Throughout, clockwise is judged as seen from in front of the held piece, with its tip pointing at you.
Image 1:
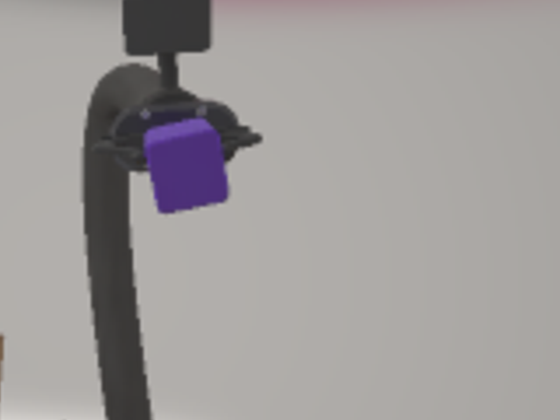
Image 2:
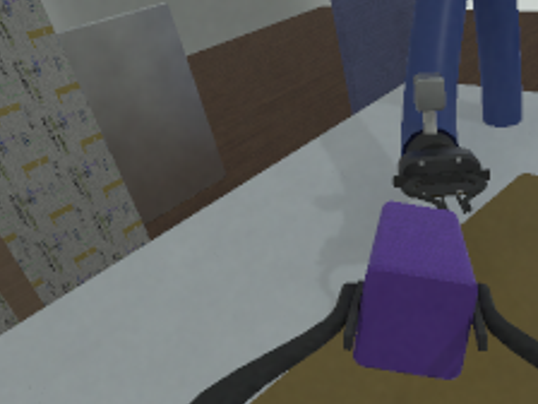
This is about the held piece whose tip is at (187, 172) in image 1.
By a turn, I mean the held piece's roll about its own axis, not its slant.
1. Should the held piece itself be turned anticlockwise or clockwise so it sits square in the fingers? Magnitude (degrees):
9 degrees clockwise
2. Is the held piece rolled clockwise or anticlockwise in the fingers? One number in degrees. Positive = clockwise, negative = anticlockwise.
-9
